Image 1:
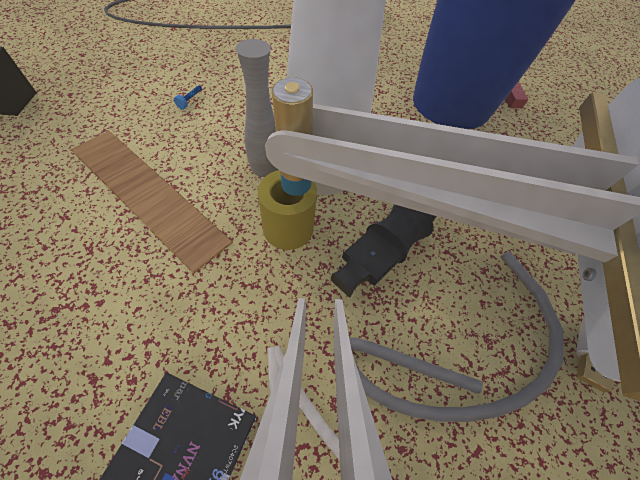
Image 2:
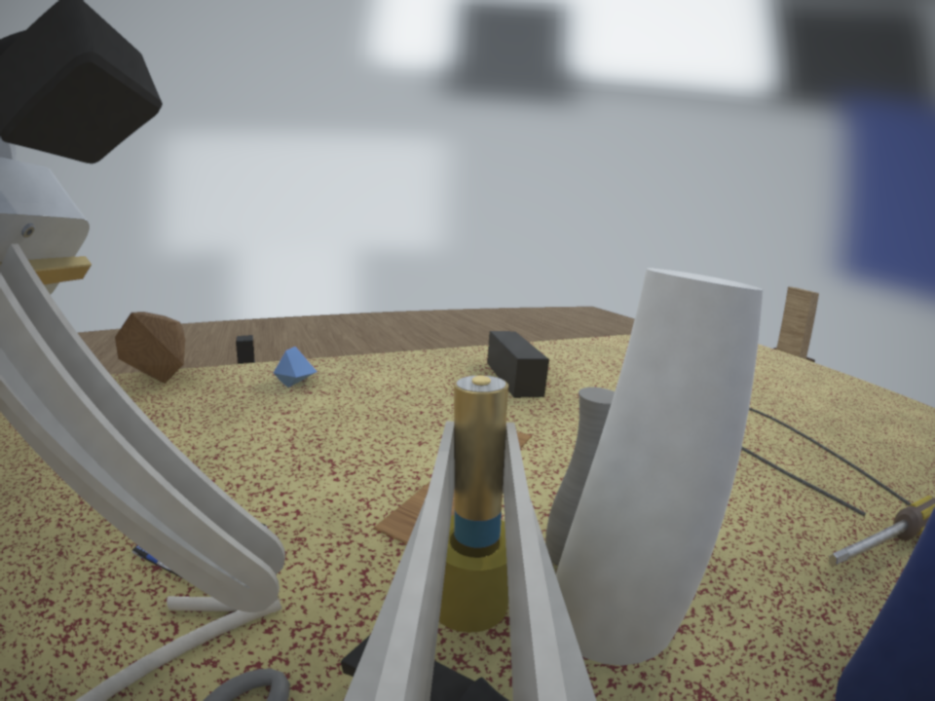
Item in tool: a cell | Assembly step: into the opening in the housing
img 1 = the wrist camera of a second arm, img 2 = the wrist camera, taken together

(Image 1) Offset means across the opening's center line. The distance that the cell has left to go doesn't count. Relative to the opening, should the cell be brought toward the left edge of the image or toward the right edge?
It should be brought toward the left edge.
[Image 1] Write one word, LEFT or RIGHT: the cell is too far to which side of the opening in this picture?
RIGHT
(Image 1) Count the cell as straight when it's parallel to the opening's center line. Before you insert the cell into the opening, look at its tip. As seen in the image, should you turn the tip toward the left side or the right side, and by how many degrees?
The left side, 2 degrees
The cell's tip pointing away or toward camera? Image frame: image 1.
away
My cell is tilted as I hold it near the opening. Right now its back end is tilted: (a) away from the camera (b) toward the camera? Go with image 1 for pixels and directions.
b
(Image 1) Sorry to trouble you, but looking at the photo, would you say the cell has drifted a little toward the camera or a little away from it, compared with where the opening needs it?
toward
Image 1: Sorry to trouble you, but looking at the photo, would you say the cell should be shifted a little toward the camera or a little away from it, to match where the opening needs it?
away
